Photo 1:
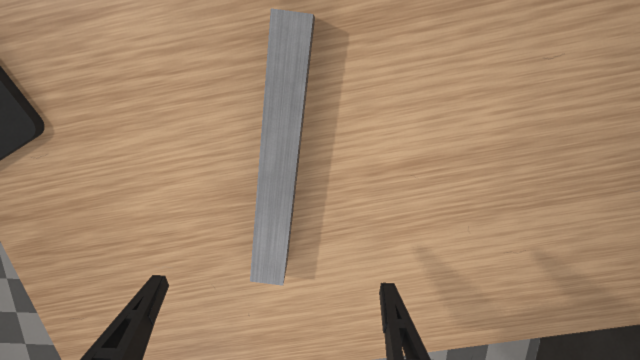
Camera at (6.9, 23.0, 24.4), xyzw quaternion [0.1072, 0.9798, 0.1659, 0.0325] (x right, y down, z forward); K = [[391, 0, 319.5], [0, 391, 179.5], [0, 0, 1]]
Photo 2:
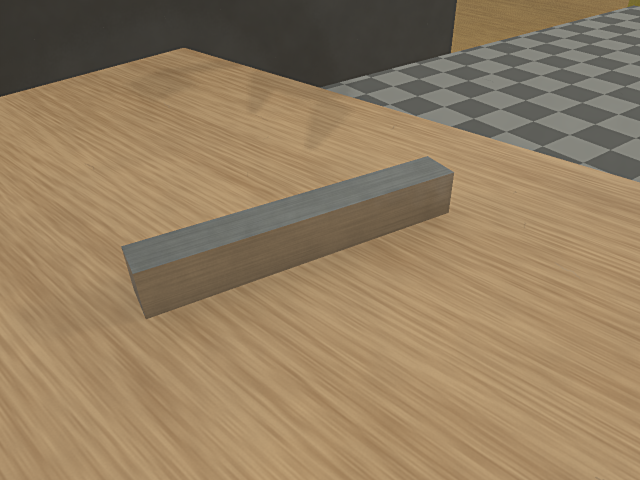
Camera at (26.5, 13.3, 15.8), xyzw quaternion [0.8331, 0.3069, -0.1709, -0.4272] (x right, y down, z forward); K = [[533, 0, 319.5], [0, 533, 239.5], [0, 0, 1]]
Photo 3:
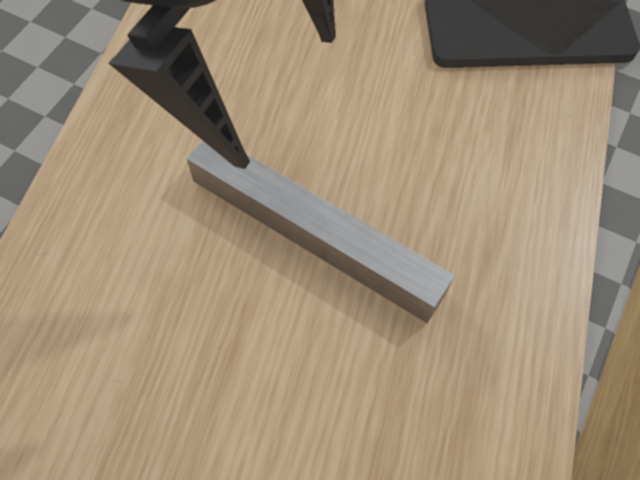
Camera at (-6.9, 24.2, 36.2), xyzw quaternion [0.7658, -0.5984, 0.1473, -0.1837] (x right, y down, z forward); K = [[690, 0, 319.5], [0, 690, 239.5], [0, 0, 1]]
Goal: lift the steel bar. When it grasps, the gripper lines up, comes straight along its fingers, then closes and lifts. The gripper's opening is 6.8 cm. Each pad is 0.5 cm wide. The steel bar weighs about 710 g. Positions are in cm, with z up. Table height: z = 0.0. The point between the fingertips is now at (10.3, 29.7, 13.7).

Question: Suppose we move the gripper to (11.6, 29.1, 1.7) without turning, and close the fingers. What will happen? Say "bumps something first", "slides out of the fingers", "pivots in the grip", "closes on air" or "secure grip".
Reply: secure grip

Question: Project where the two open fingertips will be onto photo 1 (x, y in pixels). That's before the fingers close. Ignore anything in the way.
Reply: (223, 163) and (334, 166)
